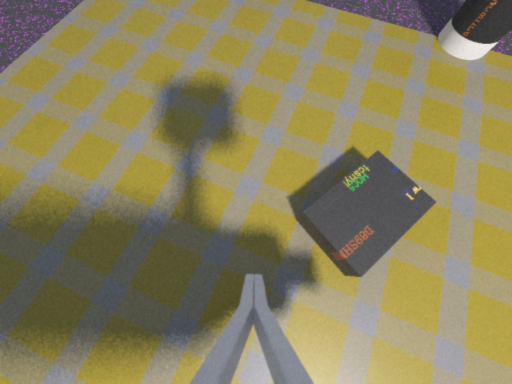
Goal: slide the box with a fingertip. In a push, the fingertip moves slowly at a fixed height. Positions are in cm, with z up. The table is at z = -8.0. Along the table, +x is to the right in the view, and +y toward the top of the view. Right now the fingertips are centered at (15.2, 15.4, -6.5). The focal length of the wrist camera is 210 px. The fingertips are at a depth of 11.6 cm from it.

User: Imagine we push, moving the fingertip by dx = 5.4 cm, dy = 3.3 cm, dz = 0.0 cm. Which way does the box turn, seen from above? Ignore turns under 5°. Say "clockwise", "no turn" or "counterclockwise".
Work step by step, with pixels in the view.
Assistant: The push goes from (253, 283) to (342, 224).
In the view, it goes mostly right.
The center of mass is at (361, 211). Projected to the push's height, it's at (365, 209).
The push's line passes through the center of mass.
Pushing right, through the center of mass, slides it with almost no turn.
Answer: no turn

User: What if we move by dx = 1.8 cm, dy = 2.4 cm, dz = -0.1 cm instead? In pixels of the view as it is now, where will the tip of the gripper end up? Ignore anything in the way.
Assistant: (283, 239)

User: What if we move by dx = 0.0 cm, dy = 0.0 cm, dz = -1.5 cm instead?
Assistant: (253, 282)
